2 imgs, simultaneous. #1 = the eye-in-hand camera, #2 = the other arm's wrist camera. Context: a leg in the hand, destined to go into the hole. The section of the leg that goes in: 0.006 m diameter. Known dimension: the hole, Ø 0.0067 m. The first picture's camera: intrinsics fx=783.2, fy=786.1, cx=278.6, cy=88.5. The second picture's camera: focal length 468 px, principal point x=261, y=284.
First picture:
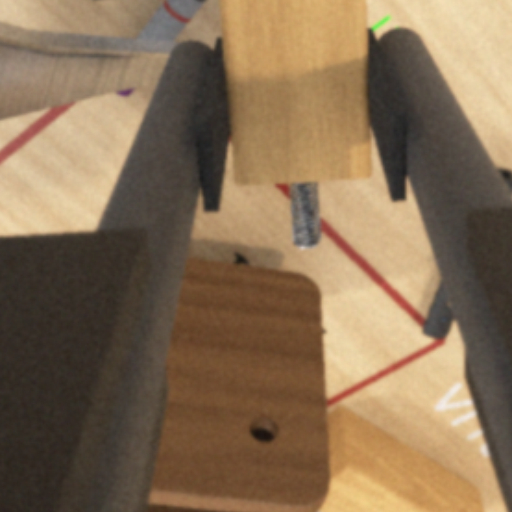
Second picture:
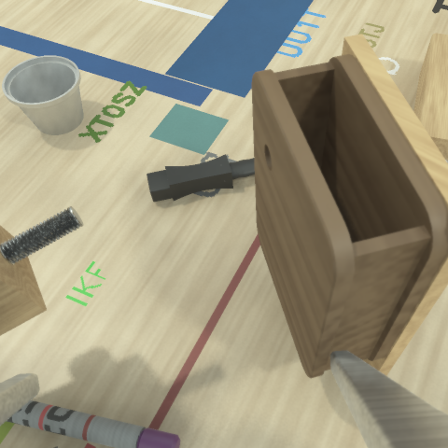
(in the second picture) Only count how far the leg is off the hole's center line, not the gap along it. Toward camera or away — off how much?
5.5 mm away from the camera.
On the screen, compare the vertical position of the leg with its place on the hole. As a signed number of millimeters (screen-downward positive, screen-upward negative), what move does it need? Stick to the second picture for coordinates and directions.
-3.9 mm
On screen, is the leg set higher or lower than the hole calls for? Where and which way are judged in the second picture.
lower
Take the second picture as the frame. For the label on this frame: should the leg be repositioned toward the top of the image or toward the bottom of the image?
Top
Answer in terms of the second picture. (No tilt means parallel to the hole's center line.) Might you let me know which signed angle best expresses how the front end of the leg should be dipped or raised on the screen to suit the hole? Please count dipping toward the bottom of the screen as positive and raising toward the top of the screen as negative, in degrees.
+16°
